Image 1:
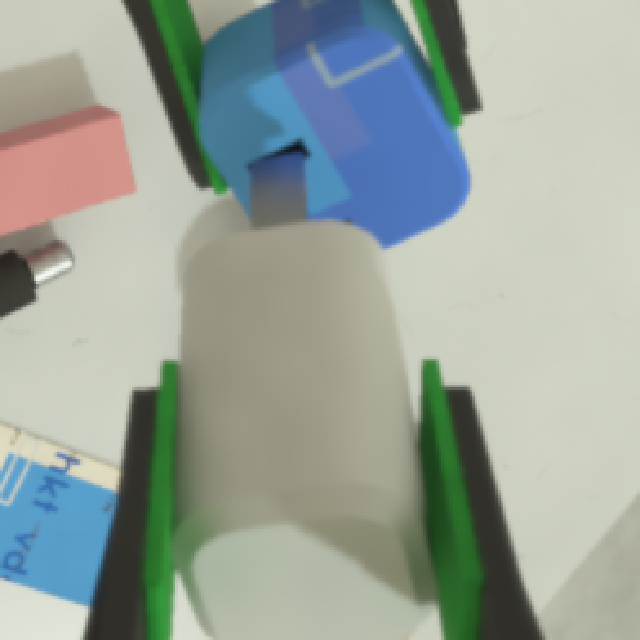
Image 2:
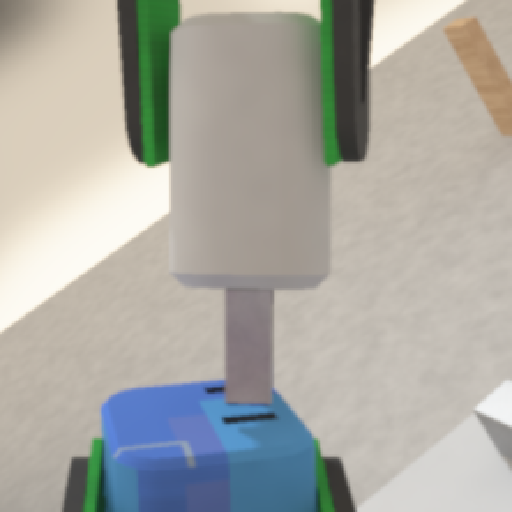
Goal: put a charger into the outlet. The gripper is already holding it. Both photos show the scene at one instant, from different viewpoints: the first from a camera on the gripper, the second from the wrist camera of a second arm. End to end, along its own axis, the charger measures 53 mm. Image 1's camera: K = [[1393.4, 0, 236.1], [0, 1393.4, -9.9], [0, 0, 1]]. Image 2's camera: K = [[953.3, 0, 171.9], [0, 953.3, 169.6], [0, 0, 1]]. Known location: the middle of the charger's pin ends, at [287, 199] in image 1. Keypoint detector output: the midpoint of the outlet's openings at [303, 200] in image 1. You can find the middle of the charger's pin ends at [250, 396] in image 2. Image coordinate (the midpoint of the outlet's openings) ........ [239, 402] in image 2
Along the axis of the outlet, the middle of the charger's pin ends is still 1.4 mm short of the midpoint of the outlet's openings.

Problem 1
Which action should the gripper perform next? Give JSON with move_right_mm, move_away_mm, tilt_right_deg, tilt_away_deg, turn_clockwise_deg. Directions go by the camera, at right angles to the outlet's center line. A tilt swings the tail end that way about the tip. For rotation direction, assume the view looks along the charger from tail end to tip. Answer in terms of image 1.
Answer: {"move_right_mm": 1.8, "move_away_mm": 1.1, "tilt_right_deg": 0, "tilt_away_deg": -10, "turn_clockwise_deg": -16}
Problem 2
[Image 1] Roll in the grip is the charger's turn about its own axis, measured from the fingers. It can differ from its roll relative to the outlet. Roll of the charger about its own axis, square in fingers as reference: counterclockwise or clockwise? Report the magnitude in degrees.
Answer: 12° counterclockwise
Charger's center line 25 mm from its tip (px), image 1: [295, 354]
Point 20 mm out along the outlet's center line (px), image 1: [310, 295]
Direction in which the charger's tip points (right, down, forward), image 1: [0.00, -0.53, 0.85]
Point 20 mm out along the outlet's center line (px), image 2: [234, 267]
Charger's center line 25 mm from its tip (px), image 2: [250, 221]
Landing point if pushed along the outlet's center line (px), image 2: [250, 405]
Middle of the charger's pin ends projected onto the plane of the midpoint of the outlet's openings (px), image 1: [287, 194]
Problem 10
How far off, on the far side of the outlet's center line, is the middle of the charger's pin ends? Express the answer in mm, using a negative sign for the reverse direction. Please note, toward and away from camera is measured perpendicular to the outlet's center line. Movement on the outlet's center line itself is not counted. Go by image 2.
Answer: -1.4
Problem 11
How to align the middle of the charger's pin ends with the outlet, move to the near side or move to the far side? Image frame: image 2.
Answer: Far side
